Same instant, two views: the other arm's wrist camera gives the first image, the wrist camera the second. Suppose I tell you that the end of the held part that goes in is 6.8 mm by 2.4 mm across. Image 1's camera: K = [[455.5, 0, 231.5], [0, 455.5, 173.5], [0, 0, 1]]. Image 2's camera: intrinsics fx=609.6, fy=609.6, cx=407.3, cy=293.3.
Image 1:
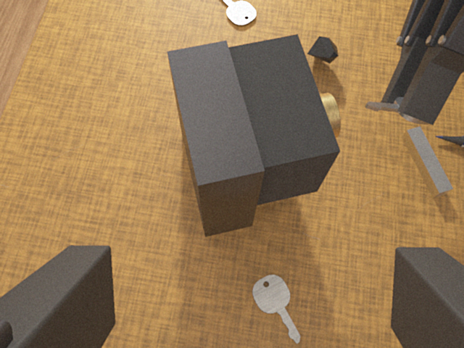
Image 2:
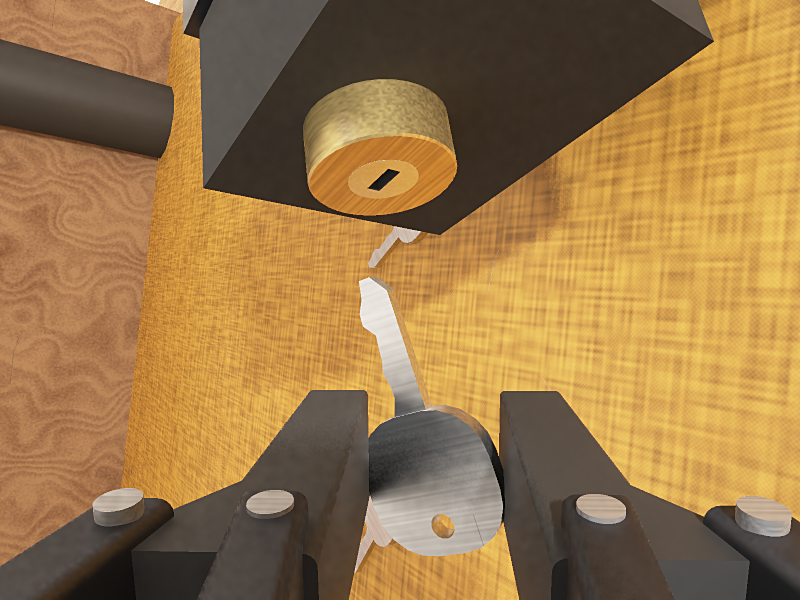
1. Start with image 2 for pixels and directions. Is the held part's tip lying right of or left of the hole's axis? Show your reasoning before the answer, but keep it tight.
Leading end at (367, 278), hole at (383, 180)
Gap along the axis ≈ 19.5 mm
Pushed straight in, it lands at (354, 176)
Its miss has a component of 27.9 px left
Scale that way ≈ 5.64 px/mm
Offset = 27.9 / 5.64 = 4.9 mm
So: left
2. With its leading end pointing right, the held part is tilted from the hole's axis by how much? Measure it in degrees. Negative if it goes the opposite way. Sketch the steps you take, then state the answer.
Leading end at (367, 278)
30 mm back along its center line: (424, 454)
If it were straight, that would be at (391, 465)
The difference has a component of 35.2 px right
At about 6.48 px/mm, that's 35.2 / 6.48 = 5.4 mm
Its back end leans asin(5.4 / 30) = 10° that way, so its leading end points left
So: -10
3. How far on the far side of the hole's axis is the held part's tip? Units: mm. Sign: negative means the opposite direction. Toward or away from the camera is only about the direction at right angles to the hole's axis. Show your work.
Image 2: leading end at (367, 278), hole at (383, 180)
Image 1: leading end at (366, 105), hole at (331, 115)
Let g be the gap along the axis, d the offset away from image 2's camera, and s the offset to the right in image 2
s ≈ -5.0 mm
In image 2 it looks 15.4 mm out along the axis: 0.86 g + 0.52 d + 0.01 s = 15.4
In image 1 it looks -1.3 mm across the axis (down is positive): 0.98 d - 0.18 s = -1.3
Solving: g = 19.3 mm, d = -2.2 mm
So: -2.2
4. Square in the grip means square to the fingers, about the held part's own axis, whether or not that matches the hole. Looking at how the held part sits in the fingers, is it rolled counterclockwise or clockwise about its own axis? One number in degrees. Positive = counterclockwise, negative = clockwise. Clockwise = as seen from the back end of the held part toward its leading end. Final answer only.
25
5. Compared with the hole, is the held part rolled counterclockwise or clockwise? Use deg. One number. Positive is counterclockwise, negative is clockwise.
-23
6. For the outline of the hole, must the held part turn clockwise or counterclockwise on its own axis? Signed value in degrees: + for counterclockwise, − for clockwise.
23
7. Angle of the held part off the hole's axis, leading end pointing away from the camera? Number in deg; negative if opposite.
-17
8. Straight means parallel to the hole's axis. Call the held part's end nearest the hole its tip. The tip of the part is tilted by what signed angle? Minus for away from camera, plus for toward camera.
+17°
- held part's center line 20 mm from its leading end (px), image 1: (394, 108)
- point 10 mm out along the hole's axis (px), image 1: (348, 112)
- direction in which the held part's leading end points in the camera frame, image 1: [-0.94, -0.03, -0.35]
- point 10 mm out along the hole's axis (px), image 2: (390, 229)
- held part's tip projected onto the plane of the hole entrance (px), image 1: (334, 112)
